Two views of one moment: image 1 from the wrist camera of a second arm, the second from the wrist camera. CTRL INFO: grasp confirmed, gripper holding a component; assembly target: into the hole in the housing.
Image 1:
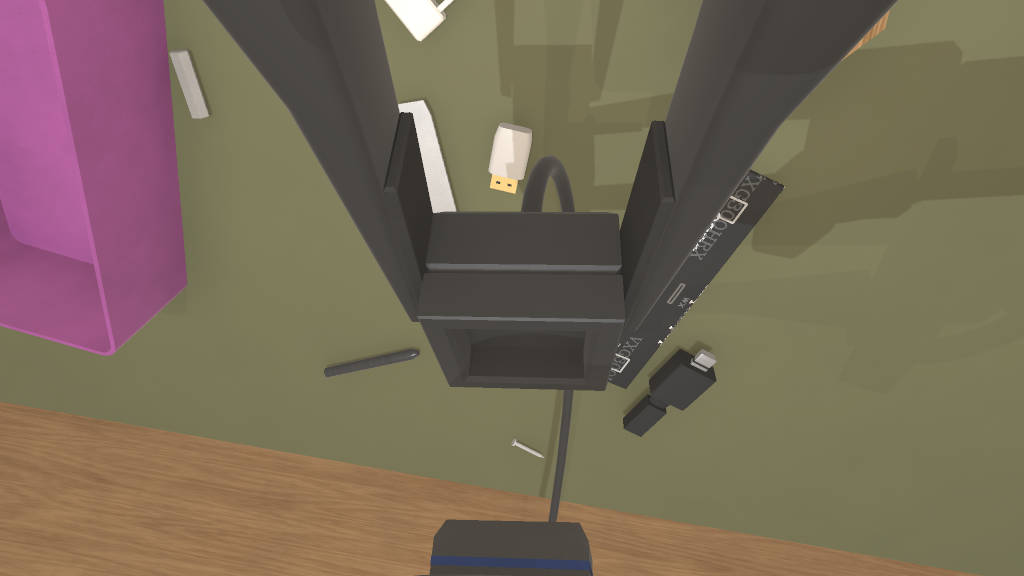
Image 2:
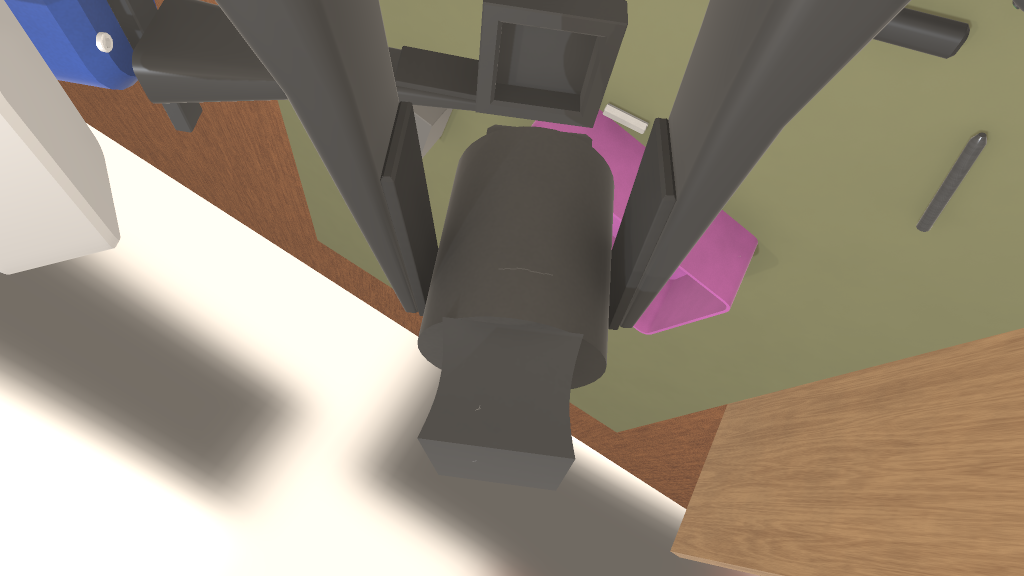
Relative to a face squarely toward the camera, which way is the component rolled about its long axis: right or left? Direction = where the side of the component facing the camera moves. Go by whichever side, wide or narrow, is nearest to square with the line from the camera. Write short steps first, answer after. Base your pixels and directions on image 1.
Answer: Across its tip, its midline runs from (461, 530) to (582, 533)
Square to the camera, that would run from (459, 529) to (581, 535)
So it's rolled about 8° left
Answer: Left

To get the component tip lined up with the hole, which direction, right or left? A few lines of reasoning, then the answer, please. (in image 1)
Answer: Tip at (520, 532), hole at (523, 359)
Gap along the axis ≈ 30.6 mm
Pushed straight in, it lands at (526, 359)
Its miss has a component of 3.3 px right
Scale that way ≈ 5.17 px/mm
Offset = 3.3 / 5.17 = 0.6 mm
Answer: Left

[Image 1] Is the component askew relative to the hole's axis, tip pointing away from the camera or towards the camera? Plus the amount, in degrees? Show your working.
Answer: If it were straight, the component would be seen about 85° from end-on
It's seen about 81° from end-on
Its tail end leans 85 - 81 = 4° towards the camera, so its tip points away from the camera
Answer: Away, 4°

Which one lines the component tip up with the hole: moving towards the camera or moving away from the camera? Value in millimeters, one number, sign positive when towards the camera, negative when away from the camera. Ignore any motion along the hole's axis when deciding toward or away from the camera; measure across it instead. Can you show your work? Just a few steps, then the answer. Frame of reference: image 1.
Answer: Image 1: tip at (520, 532), hole at (523, 359)
Image 2: tip at (537, 160), hole at (544, 73)
Let g be the gap along the axis, d the offset away from image 1's camera, and s the offset to the right in image 1
s ≈ 0.6 mm
In image 1 it looks 28.2 mm out along the axis: 0.93 g + 0.38 d = 28.2
In image 2 it looks -0.2 mm across the axis (right is positive): 0.99 d + 0.16 s = -0.2
Solving: g = 30.4 mm, d = -0.3 mm
Answer: -0.3

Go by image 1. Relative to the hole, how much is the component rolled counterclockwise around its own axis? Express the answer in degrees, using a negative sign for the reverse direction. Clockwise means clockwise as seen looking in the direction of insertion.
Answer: 5

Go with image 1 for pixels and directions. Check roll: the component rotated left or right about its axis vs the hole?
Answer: Left
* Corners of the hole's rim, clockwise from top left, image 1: (450, 331), (592, 333), (584, 383), (468, 380)
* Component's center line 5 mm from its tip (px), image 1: (519, 566)
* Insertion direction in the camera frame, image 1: [0.05, -0.86, 0.50]
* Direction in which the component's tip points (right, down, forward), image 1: [0.04, -0.83, 0.55]
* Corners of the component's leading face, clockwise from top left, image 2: (495, 124), (586, 134), (575, 192), (495, 183)
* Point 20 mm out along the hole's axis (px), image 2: (540, 129)
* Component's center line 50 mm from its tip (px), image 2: (511, 358)
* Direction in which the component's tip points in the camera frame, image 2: [0.12, -0.87, 0.48]
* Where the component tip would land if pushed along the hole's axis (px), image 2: (543, 71)
